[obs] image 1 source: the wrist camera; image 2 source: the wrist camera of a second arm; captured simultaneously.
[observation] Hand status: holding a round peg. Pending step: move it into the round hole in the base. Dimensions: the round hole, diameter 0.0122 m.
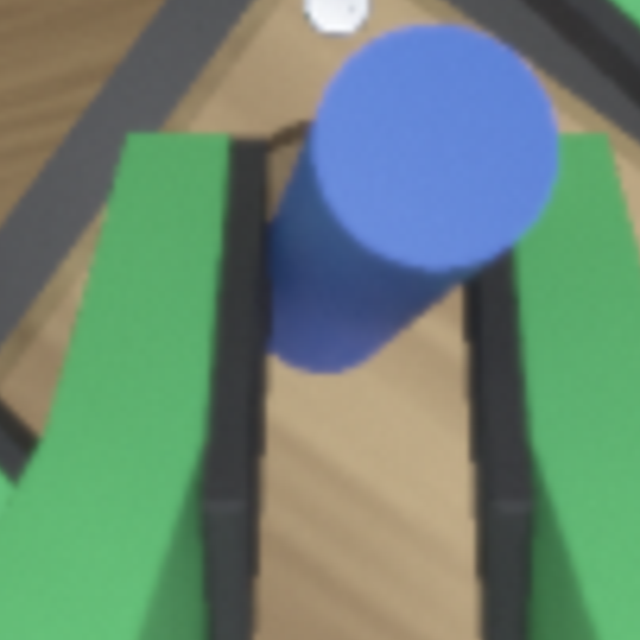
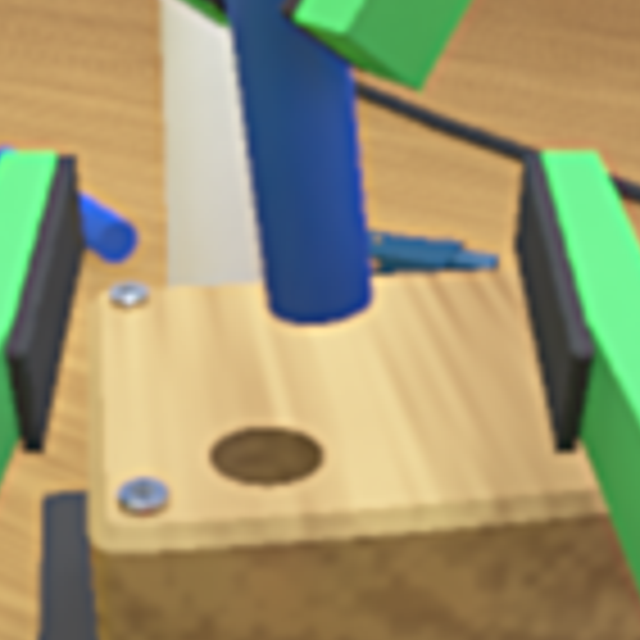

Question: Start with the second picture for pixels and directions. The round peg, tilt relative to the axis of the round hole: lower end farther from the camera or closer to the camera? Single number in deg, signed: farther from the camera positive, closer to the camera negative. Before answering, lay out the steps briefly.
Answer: If it were straight, the round peg would be seen about 65° from end-on
It's seen about 63° from end-on
Its top leans 65 - 63 = 2° closer to the camera, so its lower end points farther from the camera
Final answer: 2
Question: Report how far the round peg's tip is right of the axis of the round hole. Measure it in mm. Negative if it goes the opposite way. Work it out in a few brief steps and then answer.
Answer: Lower end at x=320, y=300, round hole at x=266, y=455
Gap along the axis ≈ 15.2 mm
Pushed straight in, it lands at x=318, y=429
Its miss has a component of 51.2 px right
Scale that way ≈ 9.5 px/mm
Offset = 51.2 / 9.5 = 5.4 mm
Final answer: 5.4
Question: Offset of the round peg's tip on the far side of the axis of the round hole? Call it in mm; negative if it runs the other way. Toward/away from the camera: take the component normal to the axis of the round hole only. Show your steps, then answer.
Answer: Lower end at x=320, y=300, round hole at x=266, y=455
Gap along the axis ≈ 15.2 mm
Pushed straight in, it lands at x=318, y=429
Its miss has a component of 26.3 px farther from the camera
Scale that way ≈ 4.89 px/mm
Offset = 26.3 / 4.89 = 5.4 mm
Final answer: 5.4
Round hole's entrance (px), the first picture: x=316, y=197
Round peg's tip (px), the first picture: x=323, y=297
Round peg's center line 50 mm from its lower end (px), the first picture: x=396, y=199
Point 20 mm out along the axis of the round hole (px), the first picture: x=323, y=189
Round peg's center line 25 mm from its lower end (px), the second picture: x=293, y=67
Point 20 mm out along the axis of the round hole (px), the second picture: x=266, y=279
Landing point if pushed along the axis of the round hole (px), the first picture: x=318, y=295
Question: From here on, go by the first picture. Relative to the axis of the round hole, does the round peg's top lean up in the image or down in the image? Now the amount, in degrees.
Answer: Up, 6°
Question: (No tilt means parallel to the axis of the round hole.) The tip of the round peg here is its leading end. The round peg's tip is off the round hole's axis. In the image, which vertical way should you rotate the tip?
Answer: Up
